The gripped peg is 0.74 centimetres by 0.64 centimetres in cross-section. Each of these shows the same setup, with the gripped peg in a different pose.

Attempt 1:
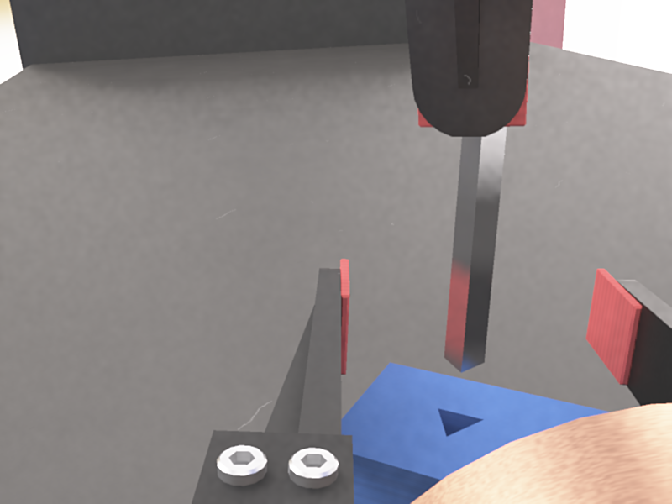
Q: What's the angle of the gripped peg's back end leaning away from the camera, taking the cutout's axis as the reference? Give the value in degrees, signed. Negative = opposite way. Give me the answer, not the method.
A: 9
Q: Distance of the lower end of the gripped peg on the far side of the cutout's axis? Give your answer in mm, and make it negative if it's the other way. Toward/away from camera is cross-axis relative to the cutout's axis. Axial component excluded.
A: 3.5
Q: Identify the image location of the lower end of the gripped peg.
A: [463, 364]
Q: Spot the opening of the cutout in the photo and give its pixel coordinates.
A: [455, 421]
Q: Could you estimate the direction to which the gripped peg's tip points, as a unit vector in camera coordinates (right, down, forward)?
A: [-0.04, 0.97, 0.23]
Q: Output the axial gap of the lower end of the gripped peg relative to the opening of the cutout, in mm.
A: 10.0 mm

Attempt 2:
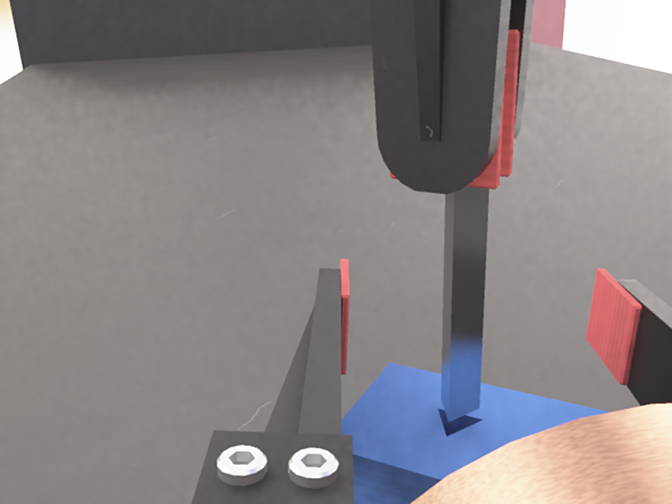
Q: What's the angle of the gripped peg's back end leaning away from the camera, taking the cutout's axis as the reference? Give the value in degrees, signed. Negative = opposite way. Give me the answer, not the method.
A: 0
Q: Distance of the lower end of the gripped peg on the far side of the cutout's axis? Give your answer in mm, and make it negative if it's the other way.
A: 0.0
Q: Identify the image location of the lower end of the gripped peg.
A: [456, 409]
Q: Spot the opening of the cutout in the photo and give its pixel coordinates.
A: [455, 421]
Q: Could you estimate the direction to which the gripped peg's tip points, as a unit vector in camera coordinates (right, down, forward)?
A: [0.04, 0.93, 0.37]
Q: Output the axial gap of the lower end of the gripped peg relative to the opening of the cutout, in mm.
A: 2.5 mm

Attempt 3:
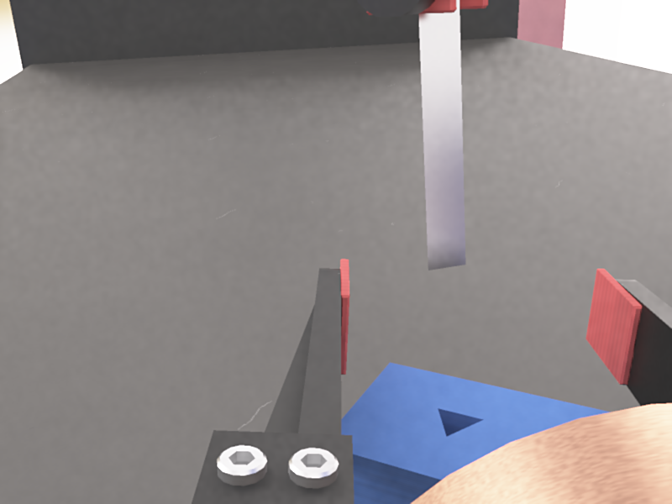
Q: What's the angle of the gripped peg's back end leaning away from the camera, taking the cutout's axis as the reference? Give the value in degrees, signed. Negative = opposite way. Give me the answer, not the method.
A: 8
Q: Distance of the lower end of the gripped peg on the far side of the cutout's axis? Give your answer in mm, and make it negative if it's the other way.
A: 8.0
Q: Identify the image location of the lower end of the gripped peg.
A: [441, 265]
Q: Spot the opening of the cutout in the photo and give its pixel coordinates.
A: [455, 421]
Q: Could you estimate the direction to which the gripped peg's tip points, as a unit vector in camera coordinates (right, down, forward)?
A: [0.06, 0.97, 0.23]
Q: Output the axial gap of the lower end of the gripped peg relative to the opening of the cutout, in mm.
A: 27.7 mm

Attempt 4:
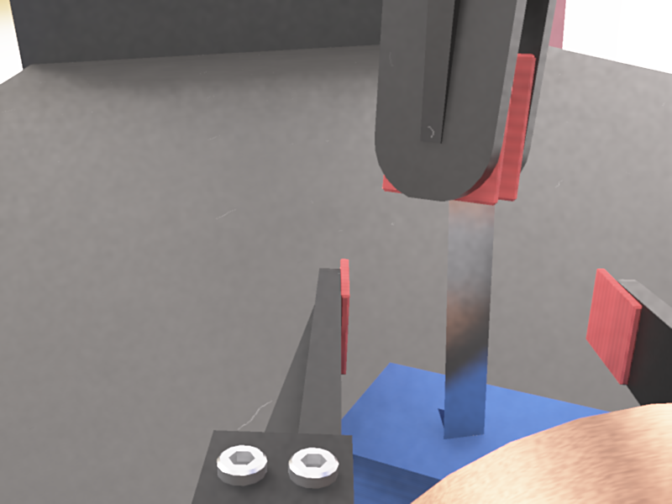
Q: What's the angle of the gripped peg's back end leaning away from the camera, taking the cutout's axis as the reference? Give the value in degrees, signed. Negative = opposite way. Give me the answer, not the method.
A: 0
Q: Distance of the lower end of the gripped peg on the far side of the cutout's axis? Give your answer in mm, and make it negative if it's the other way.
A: -2.8
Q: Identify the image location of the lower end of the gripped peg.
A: [460, 429]
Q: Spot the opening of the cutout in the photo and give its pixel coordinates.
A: [455, 421]
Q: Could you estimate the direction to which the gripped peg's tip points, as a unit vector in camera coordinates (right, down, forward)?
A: [0.04, 0.93, 0.37]
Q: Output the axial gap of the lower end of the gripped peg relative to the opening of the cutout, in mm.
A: 0.1 mm

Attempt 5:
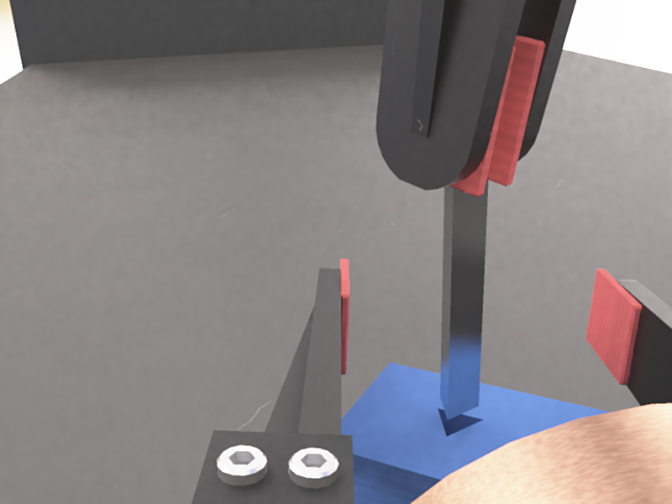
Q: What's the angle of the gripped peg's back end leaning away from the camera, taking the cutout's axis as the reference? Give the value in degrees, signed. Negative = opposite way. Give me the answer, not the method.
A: 0
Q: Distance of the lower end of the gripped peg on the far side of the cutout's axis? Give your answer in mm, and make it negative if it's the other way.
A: 0.1
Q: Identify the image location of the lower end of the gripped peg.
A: [455, 407]
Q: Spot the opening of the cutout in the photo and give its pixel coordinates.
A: [455, 421]
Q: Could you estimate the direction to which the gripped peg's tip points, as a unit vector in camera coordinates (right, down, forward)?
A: [0.04, 0.93, 0.37]
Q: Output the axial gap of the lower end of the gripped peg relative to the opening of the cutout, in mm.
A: 2.9 mm

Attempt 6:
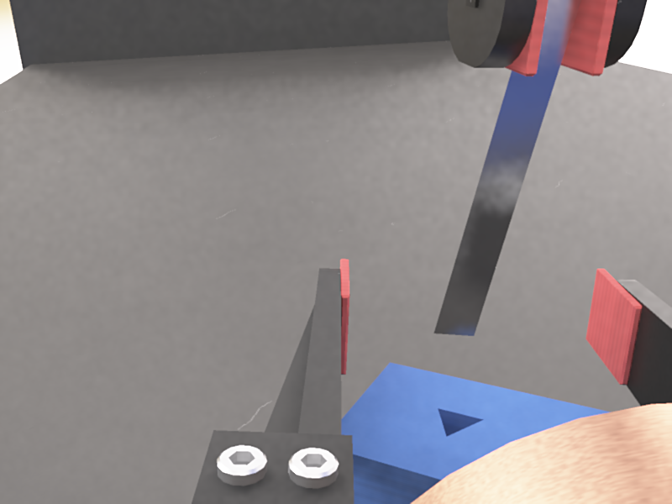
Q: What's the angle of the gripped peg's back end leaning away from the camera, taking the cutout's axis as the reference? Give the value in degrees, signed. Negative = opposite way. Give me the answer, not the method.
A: 2
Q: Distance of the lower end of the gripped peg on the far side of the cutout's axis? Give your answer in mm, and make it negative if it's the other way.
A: -4.2
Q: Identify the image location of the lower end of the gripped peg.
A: [449, 328]
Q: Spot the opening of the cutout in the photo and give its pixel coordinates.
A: [455, 421]
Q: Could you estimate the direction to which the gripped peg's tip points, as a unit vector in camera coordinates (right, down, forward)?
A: [-0.21, 0.91, 0.36]
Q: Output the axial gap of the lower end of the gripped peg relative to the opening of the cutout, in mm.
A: 21.3 mm

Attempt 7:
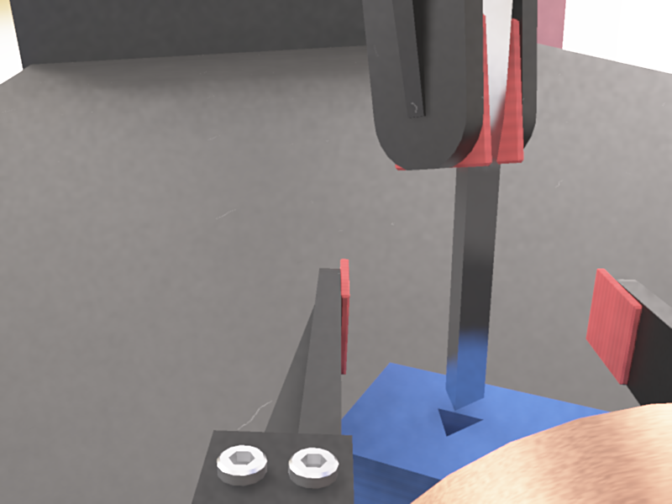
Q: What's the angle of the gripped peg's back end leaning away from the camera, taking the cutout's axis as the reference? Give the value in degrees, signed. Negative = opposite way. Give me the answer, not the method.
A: 1
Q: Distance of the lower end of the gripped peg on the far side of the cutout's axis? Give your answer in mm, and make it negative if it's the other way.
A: 2.7
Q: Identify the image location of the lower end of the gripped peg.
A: [461, 399]
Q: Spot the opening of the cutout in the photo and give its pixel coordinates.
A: [455, 421]
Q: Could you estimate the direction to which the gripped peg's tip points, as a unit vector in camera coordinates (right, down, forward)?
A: [0.01, 0.94, 0.35]
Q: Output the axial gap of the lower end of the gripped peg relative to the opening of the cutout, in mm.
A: 3.1 mm

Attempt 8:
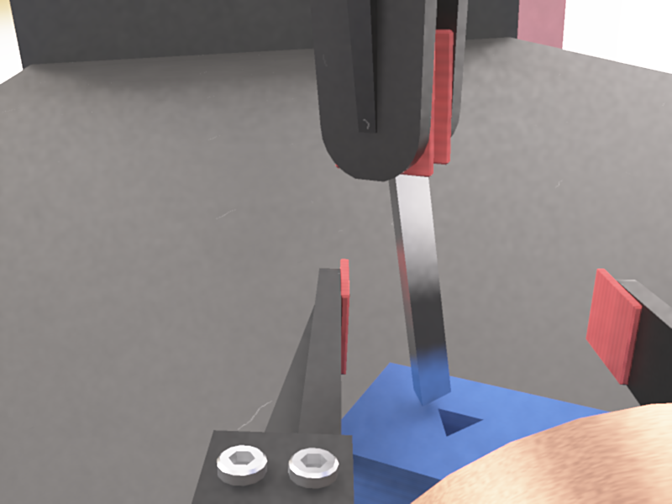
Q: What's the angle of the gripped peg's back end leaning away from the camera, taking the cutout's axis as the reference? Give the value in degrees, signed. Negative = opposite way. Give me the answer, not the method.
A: 6
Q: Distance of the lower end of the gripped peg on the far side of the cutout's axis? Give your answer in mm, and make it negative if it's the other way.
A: 3.8
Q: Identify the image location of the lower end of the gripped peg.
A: [429, 396]
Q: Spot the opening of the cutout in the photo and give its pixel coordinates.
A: [455, 421]
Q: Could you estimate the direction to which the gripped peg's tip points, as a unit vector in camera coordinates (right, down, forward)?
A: [0.14, 0.96, 0.25]
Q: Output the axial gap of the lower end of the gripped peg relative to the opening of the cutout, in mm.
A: 2.7 mm
